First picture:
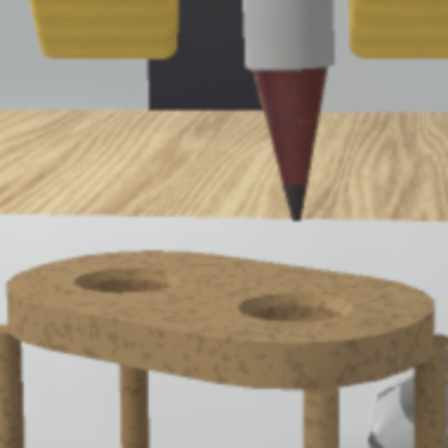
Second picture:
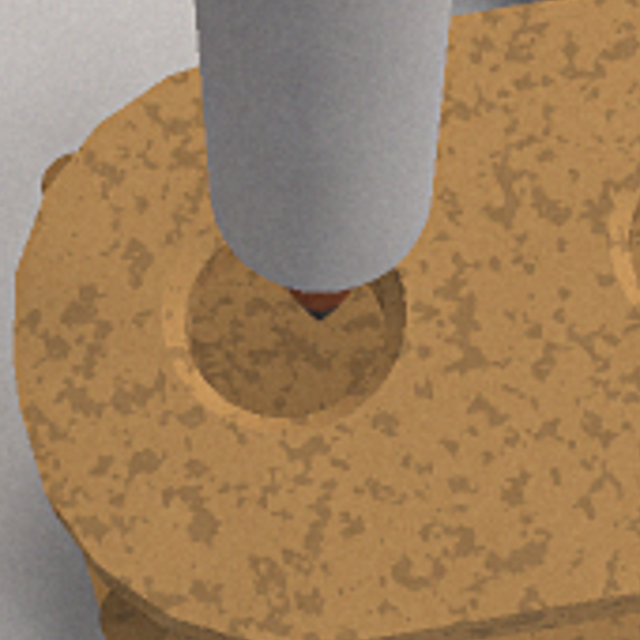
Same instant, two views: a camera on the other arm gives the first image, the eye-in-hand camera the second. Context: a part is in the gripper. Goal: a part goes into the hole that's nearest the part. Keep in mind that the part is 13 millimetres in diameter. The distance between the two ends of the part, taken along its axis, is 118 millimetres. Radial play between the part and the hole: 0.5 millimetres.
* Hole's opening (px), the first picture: [295, 307]
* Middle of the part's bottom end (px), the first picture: [296, 221]
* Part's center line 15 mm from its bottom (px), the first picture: [292, 119]
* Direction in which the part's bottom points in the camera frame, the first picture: [0.04, 0.98, 0.17]
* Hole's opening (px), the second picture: [284, 313]
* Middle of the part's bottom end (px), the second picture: [319, 309]
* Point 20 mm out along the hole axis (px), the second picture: [270, 217]
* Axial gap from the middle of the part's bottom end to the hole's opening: 11.8 mm
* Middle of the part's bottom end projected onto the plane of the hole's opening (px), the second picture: [325, 362]
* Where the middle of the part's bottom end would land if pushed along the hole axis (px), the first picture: [296, 299]
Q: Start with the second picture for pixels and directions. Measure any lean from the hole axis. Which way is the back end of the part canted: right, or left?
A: It's canted right.
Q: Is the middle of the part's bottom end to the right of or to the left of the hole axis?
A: Right
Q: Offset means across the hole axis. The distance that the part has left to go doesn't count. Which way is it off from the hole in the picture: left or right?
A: Right
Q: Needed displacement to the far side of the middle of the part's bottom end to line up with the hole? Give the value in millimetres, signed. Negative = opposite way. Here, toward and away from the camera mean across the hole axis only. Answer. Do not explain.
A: 3.8
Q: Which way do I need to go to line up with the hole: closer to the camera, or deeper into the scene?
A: Deeper into the scene.
